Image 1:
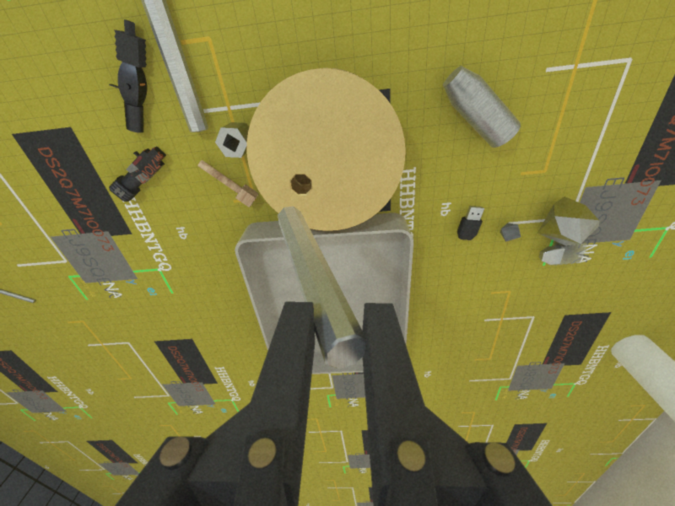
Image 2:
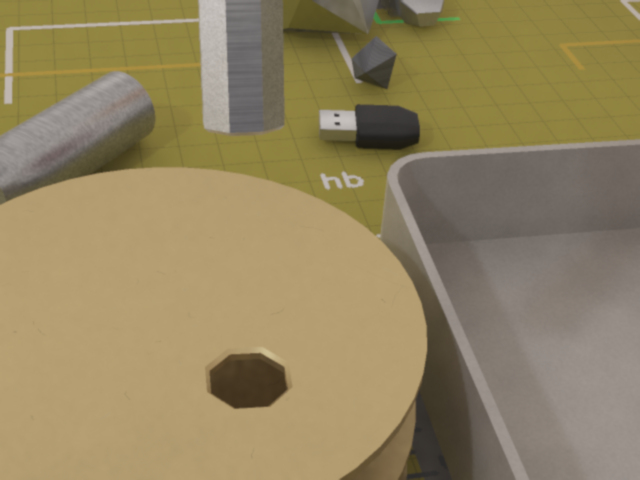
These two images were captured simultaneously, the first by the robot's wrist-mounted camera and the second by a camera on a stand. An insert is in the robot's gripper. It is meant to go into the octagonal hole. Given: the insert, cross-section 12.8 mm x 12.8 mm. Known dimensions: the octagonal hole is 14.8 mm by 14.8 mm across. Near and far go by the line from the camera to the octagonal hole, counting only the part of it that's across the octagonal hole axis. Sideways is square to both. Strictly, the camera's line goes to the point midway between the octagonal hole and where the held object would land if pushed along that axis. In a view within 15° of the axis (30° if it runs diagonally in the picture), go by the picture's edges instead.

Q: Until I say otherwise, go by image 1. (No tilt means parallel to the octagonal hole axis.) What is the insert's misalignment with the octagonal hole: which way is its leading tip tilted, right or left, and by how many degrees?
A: Left, 16 degrees

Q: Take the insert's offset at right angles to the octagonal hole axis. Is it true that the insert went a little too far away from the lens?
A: No

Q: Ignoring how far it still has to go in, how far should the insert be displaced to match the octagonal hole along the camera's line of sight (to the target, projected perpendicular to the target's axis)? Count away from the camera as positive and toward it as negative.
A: +2 mm

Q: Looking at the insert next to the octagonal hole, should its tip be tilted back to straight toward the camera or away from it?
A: Its tip should be tilted back toward the camera.

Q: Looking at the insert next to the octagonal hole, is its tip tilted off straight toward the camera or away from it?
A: Its tip is tilted off away from the camera.

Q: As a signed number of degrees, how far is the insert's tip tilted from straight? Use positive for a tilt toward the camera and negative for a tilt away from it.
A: -8°
